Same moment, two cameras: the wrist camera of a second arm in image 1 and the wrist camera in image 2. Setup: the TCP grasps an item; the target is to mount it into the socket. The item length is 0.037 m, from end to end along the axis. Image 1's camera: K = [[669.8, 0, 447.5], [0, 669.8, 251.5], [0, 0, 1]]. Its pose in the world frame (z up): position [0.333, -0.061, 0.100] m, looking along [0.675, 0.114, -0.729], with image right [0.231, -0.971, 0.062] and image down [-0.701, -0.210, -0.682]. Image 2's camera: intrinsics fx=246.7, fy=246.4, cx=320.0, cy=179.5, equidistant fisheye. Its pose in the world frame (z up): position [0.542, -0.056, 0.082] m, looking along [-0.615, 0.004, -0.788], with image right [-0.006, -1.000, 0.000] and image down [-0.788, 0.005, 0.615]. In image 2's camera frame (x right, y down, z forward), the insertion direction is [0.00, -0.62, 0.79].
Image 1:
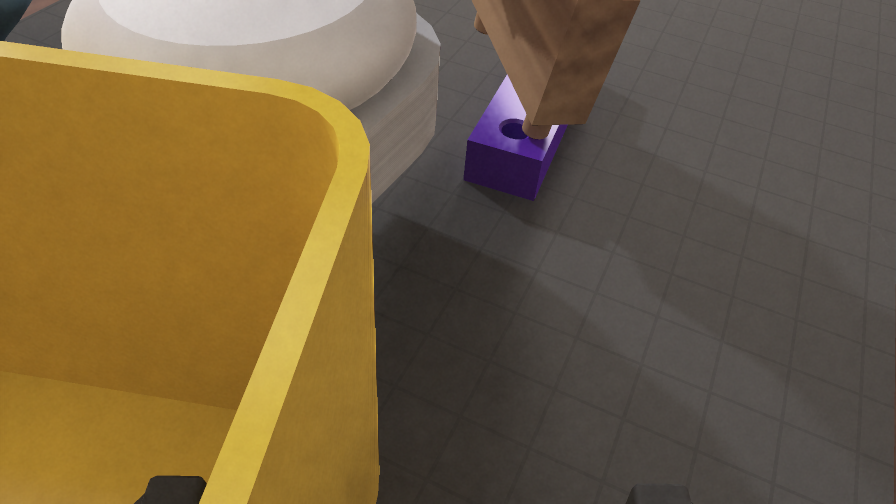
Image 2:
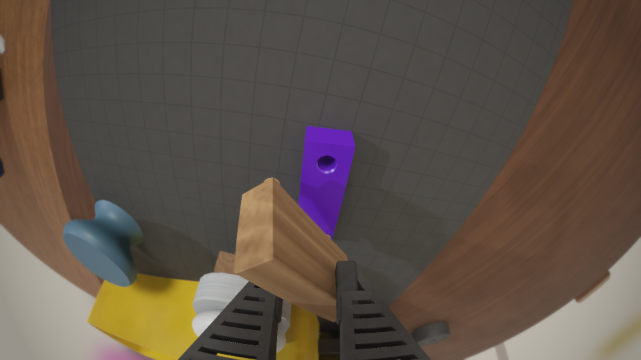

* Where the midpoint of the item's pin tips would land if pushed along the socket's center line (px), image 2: [301, 209]
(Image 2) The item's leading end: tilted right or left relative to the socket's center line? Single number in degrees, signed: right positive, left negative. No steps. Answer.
-8.1
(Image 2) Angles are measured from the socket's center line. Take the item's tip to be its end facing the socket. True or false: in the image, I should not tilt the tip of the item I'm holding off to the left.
True
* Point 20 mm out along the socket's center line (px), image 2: [319, 245]
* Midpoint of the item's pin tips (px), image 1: [507, 76]
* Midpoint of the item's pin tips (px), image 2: [300, 213]
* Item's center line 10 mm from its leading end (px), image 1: [519, 40]
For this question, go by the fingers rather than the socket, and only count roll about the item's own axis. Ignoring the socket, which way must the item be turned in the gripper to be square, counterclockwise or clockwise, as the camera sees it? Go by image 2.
It must be turned clockwise in the gripper.
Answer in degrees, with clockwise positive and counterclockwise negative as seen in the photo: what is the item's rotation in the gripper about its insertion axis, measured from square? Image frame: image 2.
-29.5°
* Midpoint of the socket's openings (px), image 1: [539, 84]
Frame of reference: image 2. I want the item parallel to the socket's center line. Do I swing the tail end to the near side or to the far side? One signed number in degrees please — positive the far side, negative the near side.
-1.1
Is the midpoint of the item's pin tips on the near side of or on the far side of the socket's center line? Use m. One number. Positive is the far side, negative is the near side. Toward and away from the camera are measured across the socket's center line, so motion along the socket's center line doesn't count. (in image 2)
0.0033
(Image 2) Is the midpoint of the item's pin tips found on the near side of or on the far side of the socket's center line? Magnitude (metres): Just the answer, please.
Far side, 0.0033 m
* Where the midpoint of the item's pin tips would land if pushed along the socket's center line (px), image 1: [506, 85]
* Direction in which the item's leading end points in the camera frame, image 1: [-0.19, 0.63, 0.76]
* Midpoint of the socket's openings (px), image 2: [319, 205]
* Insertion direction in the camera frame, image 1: [-0.06, 0.68, 0.73]
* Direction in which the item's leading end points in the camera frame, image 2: [-0.14, -0.63, 0.76]
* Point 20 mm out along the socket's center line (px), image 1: [554, 5]
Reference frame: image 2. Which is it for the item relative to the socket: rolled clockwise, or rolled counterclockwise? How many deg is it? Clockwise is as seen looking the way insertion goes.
Counterclockwise, 36.2°
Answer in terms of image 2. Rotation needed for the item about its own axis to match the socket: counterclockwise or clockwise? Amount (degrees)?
Clockwise, 36.2°
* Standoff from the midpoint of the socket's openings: 0.0023 m
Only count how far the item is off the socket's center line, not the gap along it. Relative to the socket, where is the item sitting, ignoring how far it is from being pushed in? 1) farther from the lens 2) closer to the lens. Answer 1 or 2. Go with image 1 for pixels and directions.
2
